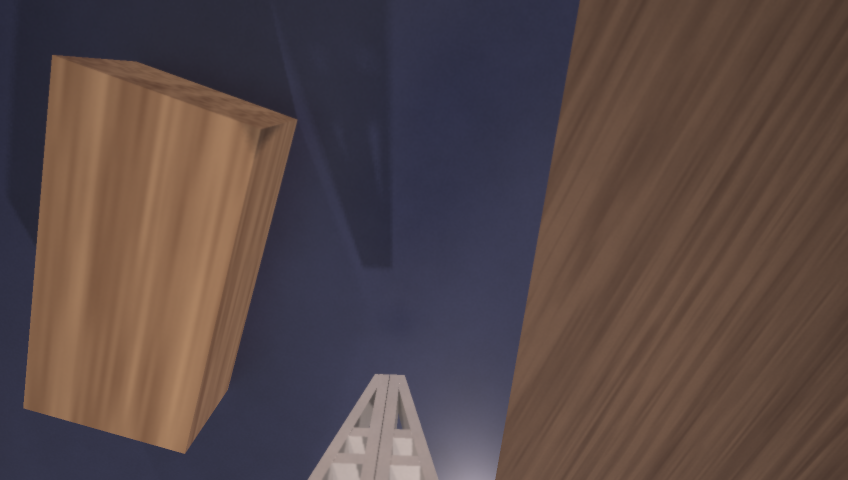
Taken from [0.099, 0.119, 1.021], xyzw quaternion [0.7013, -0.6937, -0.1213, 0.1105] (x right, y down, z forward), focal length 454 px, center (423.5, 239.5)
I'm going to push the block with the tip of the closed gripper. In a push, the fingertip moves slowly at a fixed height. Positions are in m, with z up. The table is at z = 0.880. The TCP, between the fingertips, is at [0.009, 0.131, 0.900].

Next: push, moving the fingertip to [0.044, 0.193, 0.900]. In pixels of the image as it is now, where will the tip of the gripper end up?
[174, 280]

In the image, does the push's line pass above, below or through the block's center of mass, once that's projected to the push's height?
Through it

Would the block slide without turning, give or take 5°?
Yes.
